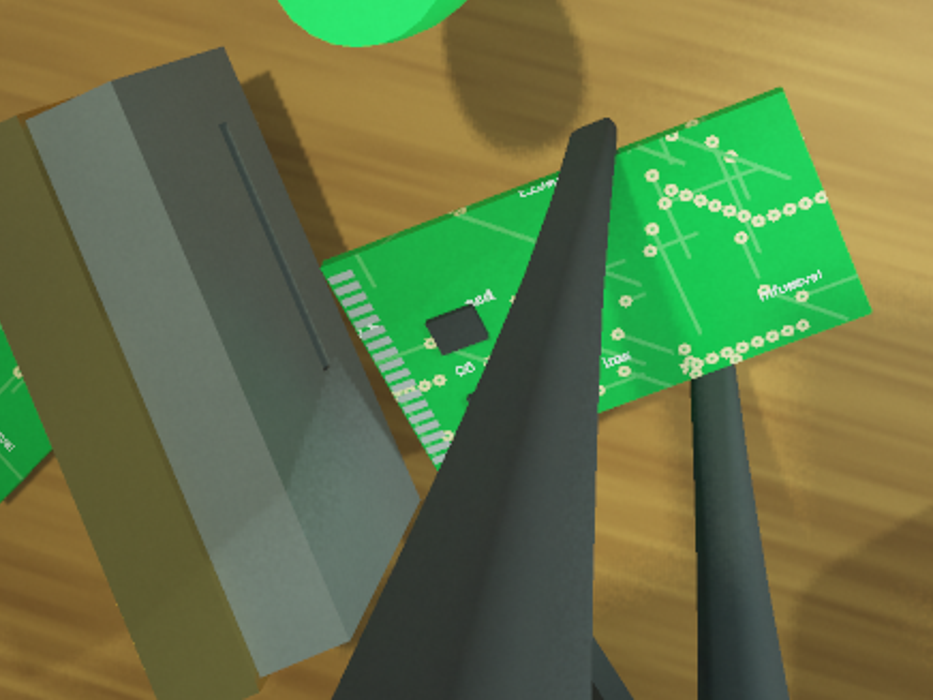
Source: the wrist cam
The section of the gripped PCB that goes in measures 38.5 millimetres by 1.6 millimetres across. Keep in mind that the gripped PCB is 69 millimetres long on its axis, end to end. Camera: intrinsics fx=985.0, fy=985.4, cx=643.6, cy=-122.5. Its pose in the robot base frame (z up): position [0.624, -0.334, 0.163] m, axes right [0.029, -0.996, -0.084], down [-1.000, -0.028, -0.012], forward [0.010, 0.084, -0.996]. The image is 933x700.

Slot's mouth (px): (274, 245)
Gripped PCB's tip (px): (381, 369)
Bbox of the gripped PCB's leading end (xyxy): [319, 261, 438, 471]
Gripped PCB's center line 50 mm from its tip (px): (701, 250)
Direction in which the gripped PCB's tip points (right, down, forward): [-0.93, 0.37, 0.06]
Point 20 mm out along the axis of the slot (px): (394, 191)
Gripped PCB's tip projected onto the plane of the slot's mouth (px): (333, 390)

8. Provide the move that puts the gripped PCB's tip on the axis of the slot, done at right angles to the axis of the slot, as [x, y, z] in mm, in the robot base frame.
[20.2, 10.0, -0.8]

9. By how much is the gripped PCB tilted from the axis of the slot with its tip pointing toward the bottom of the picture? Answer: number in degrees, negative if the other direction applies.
-2.9

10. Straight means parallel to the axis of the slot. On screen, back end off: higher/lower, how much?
Lower, 2.9°

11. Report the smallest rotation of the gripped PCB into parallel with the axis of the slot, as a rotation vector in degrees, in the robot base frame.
[-1, 0, 3]

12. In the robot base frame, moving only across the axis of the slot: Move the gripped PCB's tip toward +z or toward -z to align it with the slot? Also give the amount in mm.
-z, 0.8 mm

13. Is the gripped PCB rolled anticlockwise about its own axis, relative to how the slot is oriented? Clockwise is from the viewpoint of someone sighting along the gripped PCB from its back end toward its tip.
Yes

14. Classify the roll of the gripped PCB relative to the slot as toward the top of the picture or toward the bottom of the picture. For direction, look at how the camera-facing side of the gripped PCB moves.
Down

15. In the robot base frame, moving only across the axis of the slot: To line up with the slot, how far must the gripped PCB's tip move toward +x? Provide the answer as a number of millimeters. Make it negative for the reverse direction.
20.2

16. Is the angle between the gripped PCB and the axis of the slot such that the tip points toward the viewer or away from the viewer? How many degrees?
Toward, 1.3°

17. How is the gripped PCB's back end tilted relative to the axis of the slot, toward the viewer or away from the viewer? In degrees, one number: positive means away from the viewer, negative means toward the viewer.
1.3

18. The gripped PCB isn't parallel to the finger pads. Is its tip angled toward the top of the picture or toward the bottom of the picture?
Up
